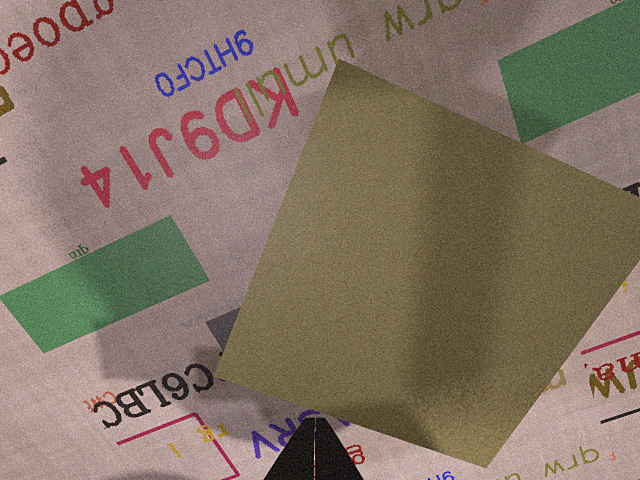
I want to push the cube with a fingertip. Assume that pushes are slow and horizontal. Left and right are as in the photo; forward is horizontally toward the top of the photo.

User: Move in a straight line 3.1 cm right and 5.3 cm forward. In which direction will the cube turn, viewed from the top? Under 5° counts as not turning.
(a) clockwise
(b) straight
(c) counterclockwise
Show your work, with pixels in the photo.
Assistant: The push goes from [315, 426] to [413, 293].
In the photo, it goes mostly up.
The center of mass is at [395, 245]. Projected to the push's height, it's at [384, 226].
The push's line passes right of the center of mass.
Pushing up, right of the center of mass, turns it counterclockwise.
Answer: c

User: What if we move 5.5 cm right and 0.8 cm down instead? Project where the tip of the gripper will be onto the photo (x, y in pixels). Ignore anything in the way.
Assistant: [461, 411]

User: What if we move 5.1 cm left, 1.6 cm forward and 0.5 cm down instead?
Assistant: [173, 380]

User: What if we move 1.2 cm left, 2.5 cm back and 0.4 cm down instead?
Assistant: [283, 471]

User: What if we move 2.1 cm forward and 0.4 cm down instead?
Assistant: [314, 370]

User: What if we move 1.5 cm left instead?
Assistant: [273, 426]

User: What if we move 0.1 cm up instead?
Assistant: [315, 429]
